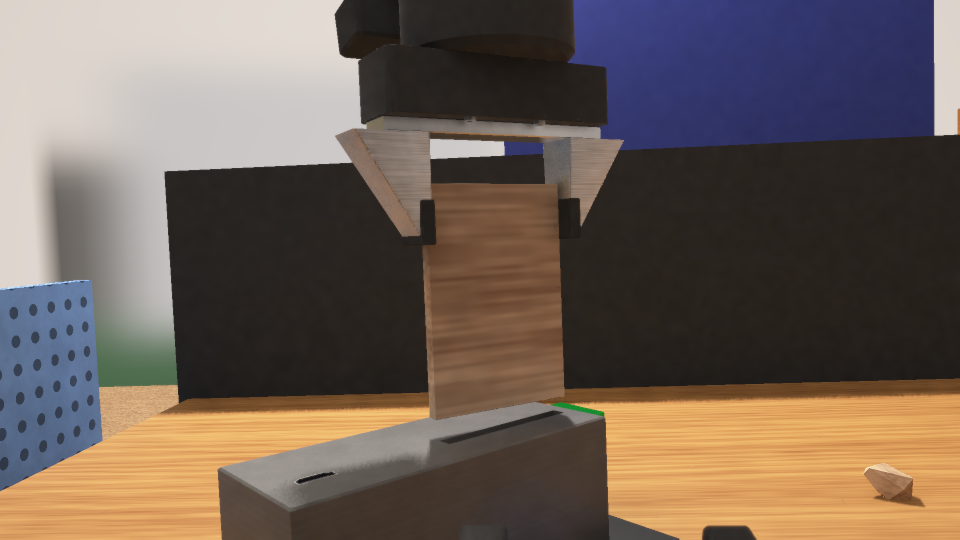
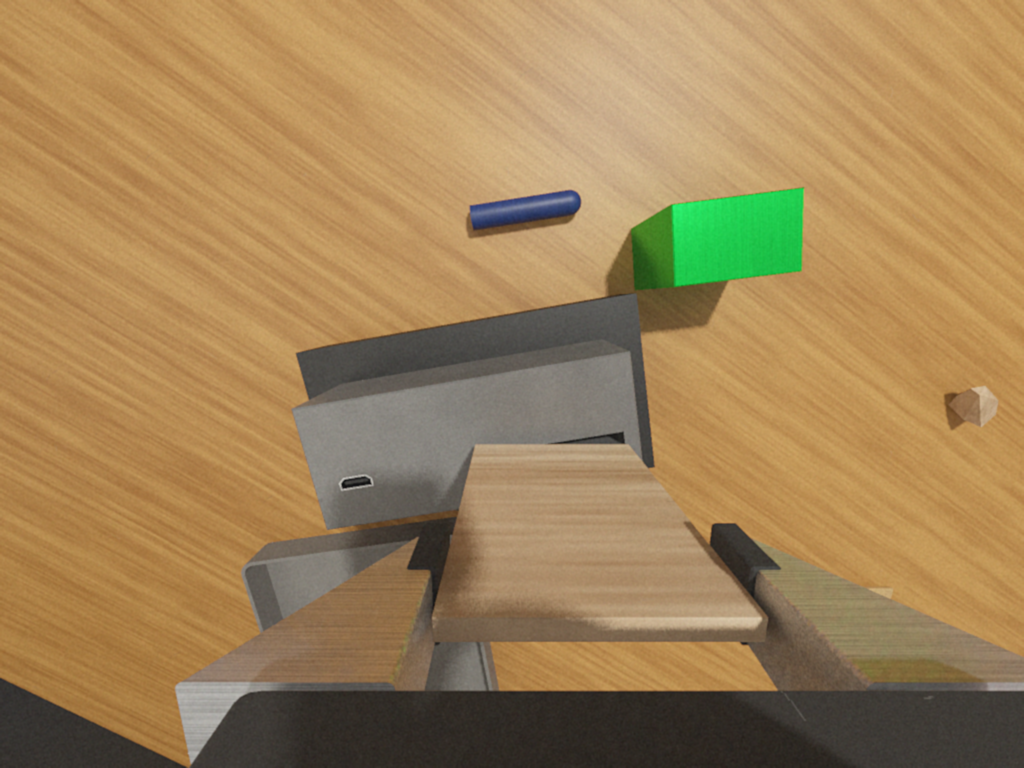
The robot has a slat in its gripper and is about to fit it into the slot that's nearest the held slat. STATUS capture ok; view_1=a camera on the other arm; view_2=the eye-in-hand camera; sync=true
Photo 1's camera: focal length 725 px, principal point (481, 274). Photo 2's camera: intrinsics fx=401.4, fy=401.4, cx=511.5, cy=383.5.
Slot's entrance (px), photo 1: (505, 425)
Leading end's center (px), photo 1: (500, 406)
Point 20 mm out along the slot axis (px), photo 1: (503, 380)
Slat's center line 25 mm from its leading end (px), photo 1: (498, 349)
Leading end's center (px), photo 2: (551, 450)
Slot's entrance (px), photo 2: (551, 450)
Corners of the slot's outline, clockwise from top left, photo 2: (477, 455), (623, 431), (625, 445), (479, 469)
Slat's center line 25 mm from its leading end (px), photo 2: (558, 475)
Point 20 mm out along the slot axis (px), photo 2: (555, 468)
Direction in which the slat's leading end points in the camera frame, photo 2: [0.00, -0.20, 0.98]
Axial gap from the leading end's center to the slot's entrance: 8.0 mm
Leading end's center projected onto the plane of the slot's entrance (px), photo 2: (550, 444)
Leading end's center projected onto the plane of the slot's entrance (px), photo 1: (500, 424)

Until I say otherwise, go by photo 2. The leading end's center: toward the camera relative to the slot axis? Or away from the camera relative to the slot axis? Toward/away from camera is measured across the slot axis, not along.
Toward

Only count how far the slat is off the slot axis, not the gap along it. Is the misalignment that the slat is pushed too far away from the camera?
No

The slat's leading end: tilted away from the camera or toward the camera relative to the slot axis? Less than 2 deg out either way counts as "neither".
neither

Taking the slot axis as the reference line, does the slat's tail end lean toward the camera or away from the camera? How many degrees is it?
0 deg

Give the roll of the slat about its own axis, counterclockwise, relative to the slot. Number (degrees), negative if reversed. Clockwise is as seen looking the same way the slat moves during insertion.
-10

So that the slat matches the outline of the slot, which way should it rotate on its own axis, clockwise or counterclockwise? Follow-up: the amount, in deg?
10 deg counterclockwise

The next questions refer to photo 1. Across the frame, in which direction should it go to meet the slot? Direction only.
right

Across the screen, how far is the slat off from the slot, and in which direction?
2.0 mm to the left
